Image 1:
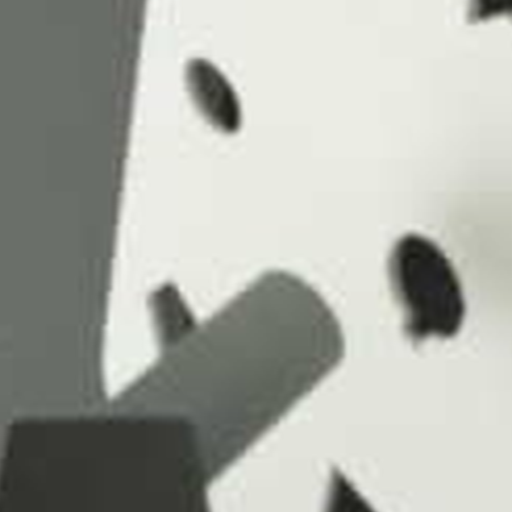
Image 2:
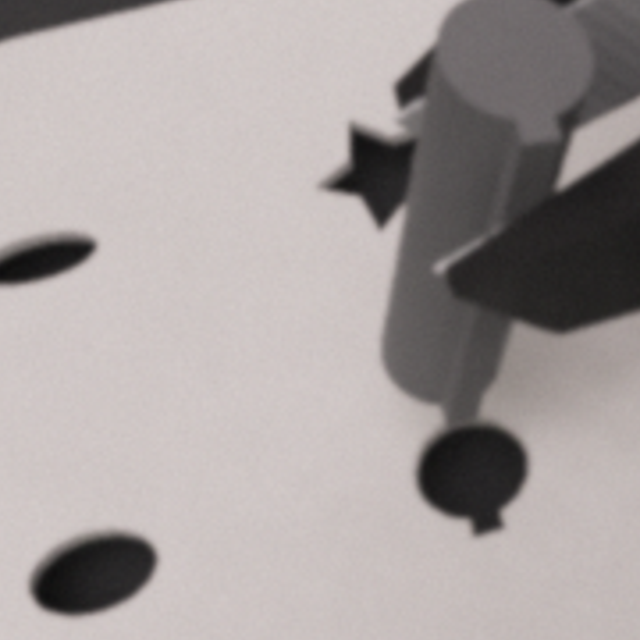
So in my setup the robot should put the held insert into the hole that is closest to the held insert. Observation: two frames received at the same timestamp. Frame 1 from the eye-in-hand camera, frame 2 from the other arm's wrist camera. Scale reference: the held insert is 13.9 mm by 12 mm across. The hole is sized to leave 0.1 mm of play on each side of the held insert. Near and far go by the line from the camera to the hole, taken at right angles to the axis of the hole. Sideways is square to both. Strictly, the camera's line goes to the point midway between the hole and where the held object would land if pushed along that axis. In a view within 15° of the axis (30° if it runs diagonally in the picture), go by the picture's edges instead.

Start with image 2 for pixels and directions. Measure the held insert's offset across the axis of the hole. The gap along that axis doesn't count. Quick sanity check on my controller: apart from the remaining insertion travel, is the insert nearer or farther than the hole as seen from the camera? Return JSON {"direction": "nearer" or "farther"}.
{"direction": "farther"}
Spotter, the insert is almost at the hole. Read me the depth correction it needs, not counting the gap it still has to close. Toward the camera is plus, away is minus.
+3.4 mm
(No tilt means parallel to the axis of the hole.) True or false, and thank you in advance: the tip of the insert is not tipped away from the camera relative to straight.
False
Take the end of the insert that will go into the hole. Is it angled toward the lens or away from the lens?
Away from the lens
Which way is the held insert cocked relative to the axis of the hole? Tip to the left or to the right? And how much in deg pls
Left, 13.8 degrees
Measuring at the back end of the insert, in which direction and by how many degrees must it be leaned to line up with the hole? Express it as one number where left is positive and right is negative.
+13.8°
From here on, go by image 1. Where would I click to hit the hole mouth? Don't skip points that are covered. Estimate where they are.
(423, 287)
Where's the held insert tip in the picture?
(298, 320)
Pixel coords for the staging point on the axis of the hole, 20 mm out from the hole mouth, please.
(280, 346)
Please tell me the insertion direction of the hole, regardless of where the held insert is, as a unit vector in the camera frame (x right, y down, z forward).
[0.83, -0.16, 0.53]
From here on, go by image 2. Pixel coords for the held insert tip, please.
(441, 352)
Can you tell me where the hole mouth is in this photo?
(471, 466)
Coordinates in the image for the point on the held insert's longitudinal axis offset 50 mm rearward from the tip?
(515, 54)
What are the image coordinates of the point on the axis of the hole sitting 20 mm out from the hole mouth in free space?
(442, 375)
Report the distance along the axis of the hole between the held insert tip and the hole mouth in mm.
18.8 mm
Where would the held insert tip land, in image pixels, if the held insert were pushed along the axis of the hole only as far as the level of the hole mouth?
(468, 438)
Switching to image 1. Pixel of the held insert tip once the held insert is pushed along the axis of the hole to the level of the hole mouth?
(431, 266)
